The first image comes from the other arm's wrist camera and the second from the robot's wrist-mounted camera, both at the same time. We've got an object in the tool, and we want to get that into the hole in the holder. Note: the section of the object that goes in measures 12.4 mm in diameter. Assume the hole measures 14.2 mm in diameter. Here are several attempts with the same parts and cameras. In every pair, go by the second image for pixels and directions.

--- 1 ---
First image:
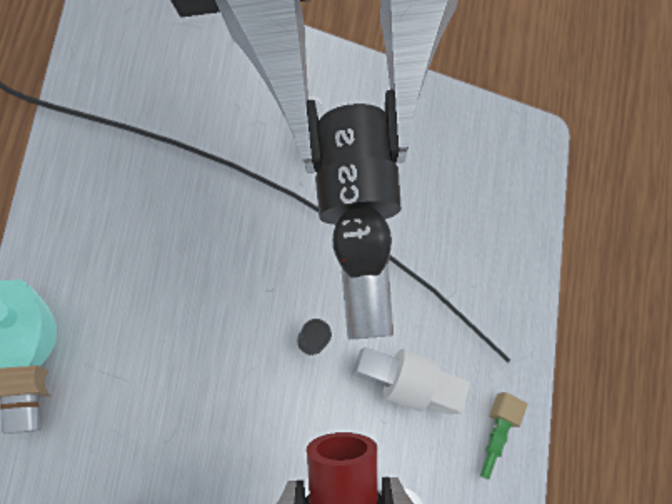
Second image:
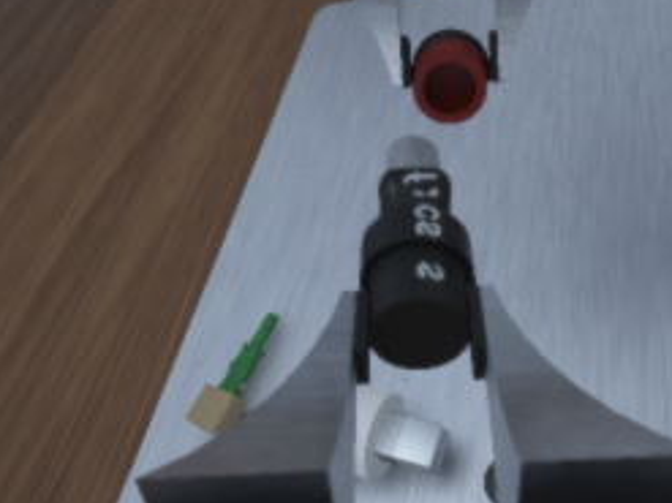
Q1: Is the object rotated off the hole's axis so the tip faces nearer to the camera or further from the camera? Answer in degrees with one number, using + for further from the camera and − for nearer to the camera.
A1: -13
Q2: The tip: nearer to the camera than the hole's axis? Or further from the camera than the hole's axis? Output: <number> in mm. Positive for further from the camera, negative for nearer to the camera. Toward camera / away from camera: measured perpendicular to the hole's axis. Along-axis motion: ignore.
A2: 9.1
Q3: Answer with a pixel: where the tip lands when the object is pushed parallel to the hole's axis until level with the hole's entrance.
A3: [419, 118]

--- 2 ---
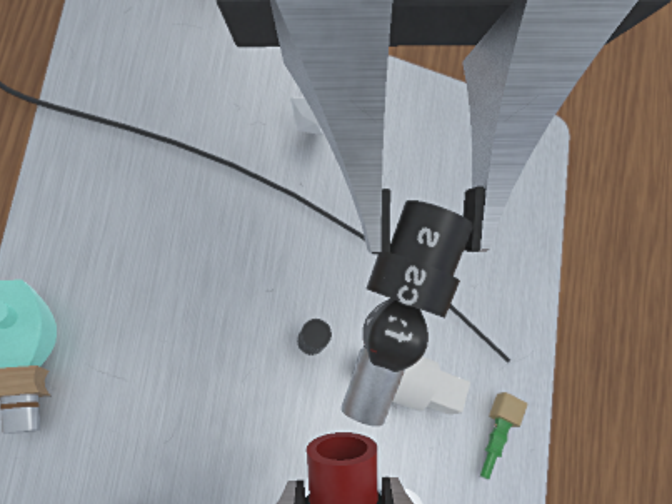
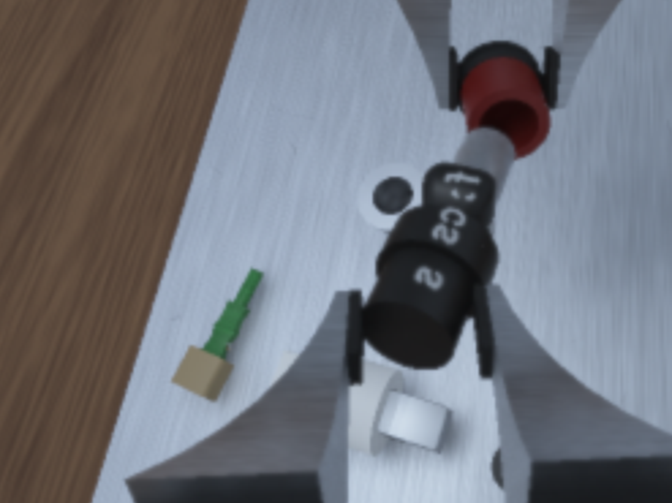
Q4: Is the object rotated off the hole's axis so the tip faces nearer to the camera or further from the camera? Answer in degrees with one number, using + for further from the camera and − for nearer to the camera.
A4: 0
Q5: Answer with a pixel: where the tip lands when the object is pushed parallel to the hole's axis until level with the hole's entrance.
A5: [484, 129]

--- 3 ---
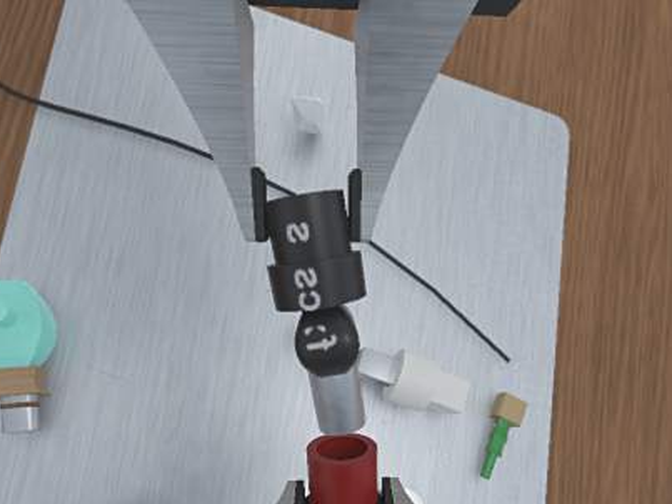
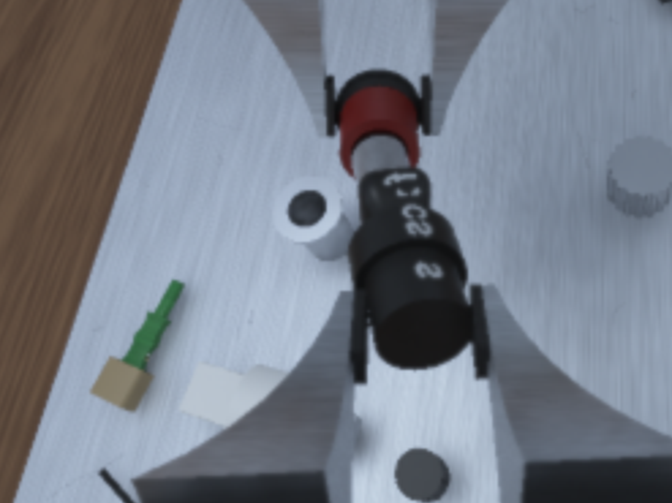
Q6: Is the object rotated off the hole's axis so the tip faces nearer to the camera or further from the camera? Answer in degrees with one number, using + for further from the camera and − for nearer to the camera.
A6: 0
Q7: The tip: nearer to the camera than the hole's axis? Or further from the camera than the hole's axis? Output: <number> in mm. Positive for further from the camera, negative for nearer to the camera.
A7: -5.1
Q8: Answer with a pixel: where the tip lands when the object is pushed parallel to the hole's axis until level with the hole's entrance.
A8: [378, 136]
